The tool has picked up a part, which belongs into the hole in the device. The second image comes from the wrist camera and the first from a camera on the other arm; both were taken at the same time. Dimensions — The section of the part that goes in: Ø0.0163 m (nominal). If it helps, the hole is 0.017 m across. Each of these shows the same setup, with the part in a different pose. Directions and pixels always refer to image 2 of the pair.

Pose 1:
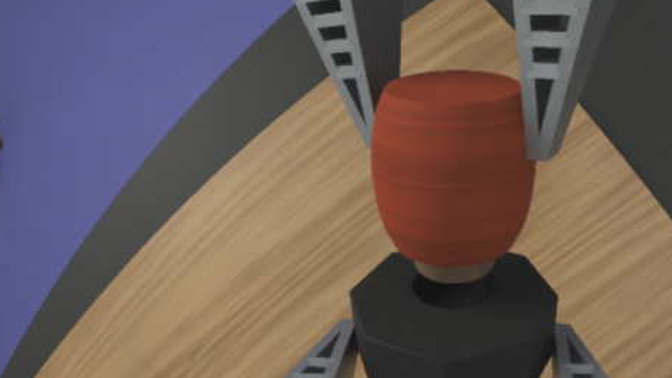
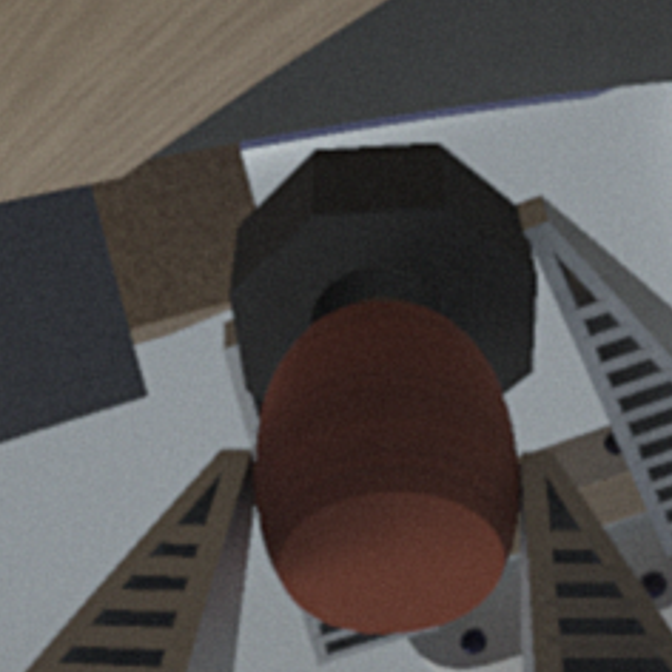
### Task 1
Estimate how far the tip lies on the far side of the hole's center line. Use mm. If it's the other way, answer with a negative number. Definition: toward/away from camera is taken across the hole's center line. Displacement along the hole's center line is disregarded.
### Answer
-0.2

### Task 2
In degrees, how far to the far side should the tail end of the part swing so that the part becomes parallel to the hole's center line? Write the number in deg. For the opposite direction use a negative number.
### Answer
0

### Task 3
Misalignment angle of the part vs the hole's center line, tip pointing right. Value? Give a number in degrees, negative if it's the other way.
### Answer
0

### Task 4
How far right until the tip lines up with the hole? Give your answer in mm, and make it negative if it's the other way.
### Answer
-0.1
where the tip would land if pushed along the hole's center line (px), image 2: (379, 319)

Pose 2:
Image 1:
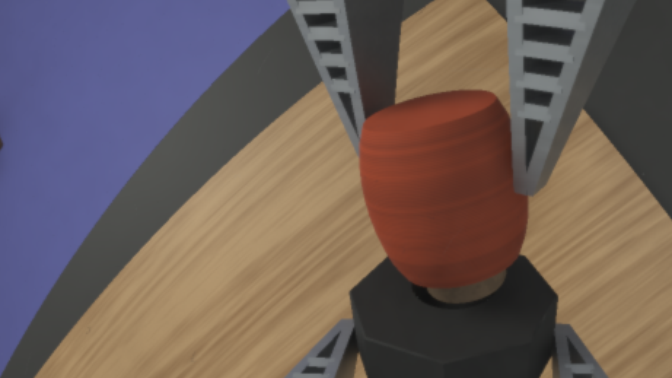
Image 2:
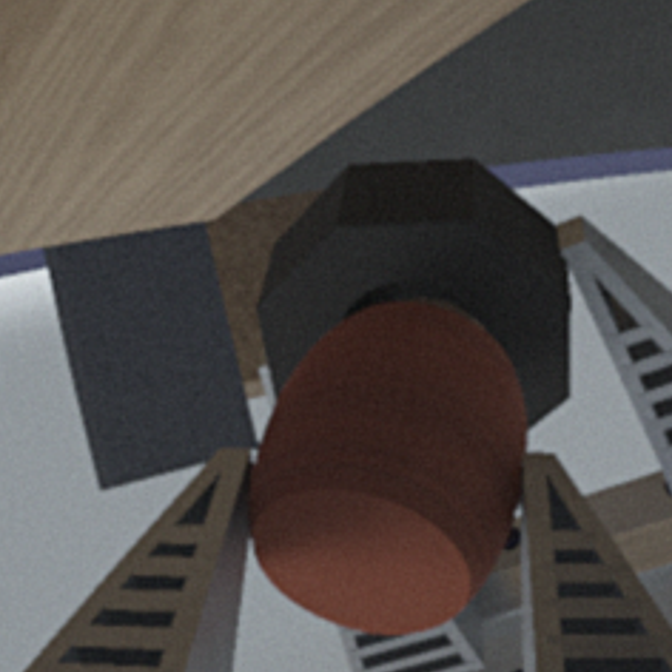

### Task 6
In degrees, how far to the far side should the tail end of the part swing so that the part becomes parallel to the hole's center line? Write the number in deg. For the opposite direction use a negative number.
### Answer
-4

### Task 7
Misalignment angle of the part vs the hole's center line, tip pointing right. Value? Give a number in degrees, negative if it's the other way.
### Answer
10

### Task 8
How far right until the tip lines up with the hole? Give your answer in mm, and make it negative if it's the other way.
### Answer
-3.0
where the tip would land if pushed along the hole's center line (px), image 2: (431, 339)

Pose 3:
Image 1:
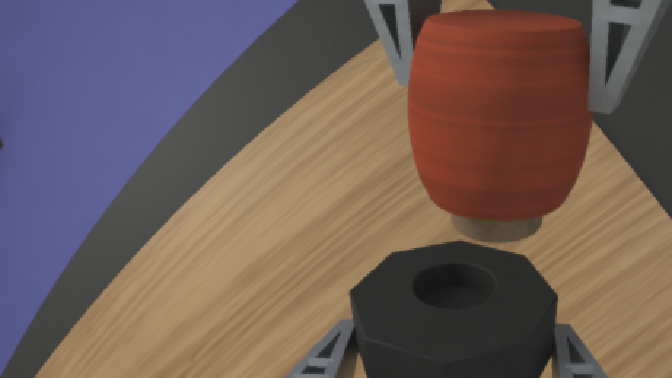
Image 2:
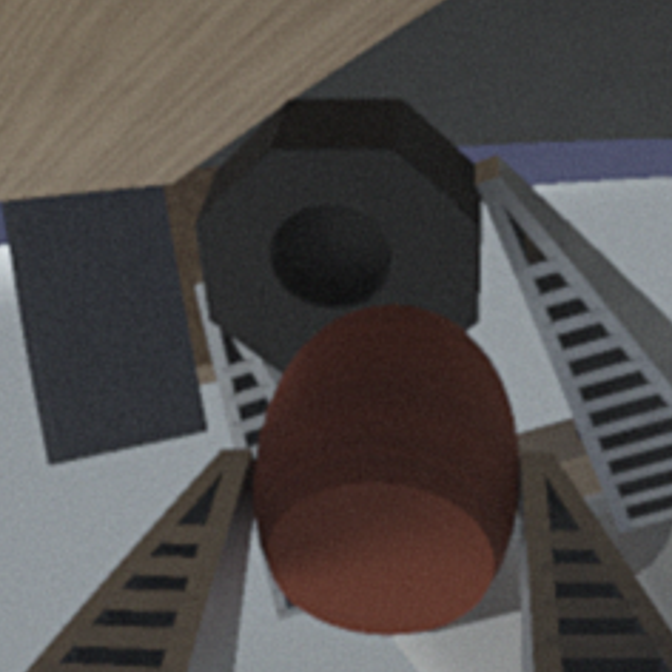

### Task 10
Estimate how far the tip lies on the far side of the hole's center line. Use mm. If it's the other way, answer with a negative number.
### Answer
1.3

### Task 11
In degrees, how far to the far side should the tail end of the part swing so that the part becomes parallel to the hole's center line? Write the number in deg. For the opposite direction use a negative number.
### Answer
0

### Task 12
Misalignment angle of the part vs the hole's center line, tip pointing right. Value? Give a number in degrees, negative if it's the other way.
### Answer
0

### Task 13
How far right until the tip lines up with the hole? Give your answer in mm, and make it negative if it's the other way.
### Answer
-10.6
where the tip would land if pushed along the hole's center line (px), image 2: (405, 275)

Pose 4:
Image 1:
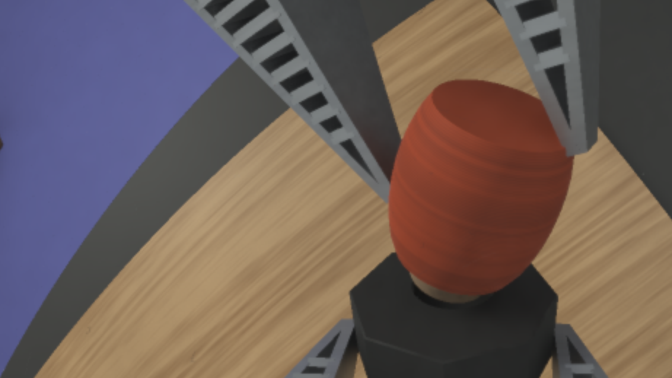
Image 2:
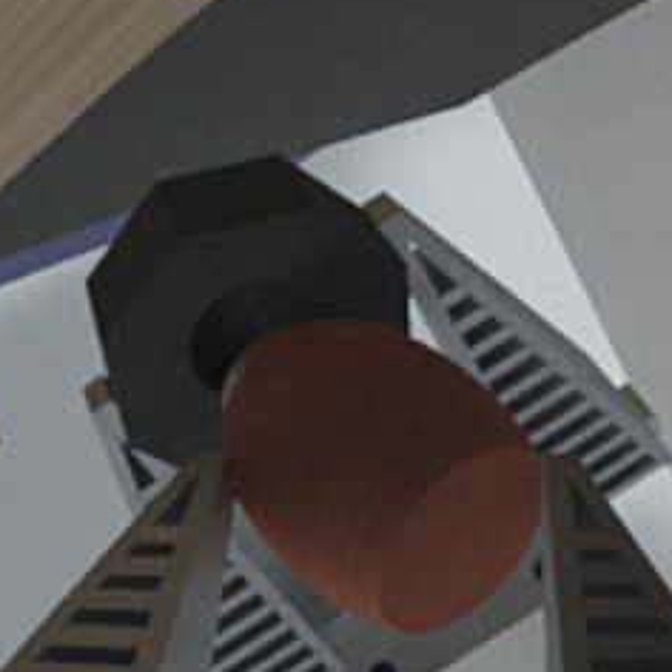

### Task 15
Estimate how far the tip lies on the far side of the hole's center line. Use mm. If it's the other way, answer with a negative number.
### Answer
3.6

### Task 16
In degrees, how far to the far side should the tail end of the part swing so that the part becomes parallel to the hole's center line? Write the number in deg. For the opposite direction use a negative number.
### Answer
-5

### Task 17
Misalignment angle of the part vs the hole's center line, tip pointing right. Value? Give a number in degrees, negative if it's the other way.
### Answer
-17
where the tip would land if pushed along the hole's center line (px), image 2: (265, 363)
